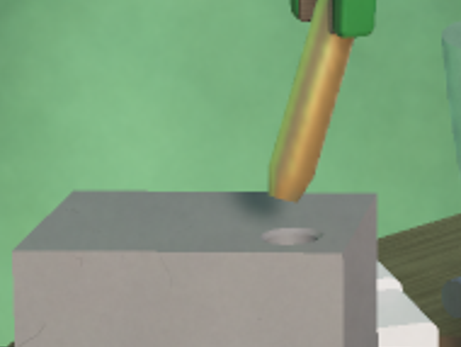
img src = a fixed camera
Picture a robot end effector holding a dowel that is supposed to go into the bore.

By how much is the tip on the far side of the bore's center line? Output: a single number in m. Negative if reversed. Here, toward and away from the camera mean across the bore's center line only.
0.001
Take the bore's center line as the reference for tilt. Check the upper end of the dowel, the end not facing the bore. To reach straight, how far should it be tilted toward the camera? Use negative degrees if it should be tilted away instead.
9°
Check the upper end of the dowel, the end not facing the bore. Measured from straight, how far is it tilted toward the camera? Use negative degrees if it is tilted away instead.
-9°
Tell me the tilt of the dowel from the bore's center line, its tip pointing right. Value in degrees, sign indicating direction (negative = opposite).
-17
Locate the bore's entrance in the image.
(291, 235)
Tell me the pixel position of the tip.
(283, 198)
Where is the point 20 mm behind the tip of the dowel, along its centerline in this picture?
(312, 99)
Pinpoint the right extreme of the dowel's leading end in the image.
(298, 201)
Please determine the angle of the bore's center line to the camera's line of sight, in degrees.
74
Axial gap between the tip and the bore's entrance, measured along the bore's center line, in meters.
0.007 m
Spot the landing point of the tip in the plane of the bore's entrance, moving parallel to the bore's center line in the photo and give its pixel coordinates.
(283, 235)
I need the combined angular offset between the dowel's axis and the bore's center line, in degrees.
19
